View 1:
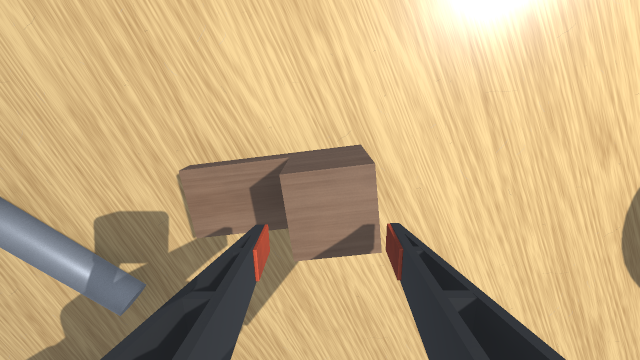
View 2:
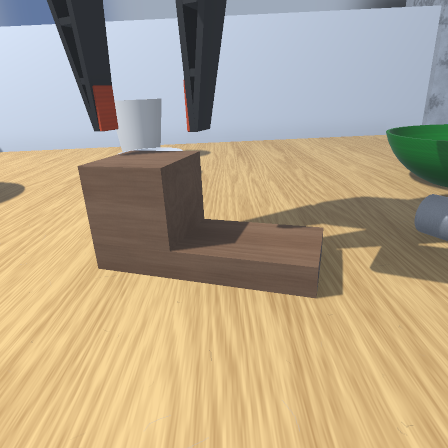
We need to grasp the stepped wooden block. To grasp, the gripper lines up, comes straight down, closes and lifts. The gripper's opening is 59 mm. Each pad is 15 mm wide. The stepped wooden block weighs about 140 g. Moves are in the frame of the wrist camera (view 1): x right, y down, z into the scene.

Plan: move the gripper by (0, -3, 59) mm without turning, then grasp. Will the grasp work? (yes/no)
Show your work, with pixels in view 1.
Open fingertips: (283, 216) and (366, 215)
Their height above the table: 21 mm
Way in: a finger hits the stepped wooden block at (379, 233).
Answer: no
